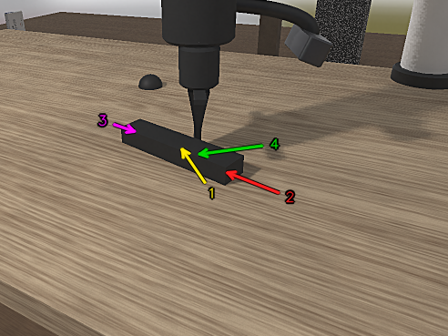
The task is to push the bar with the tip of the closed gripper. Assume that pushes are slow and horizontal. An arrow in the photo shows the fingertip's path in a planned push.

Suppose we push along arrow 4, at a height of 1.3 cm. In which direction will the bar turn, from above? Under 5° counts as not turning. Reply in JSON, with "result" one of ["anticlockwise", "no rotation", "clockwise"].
{"result": "clockwise"}
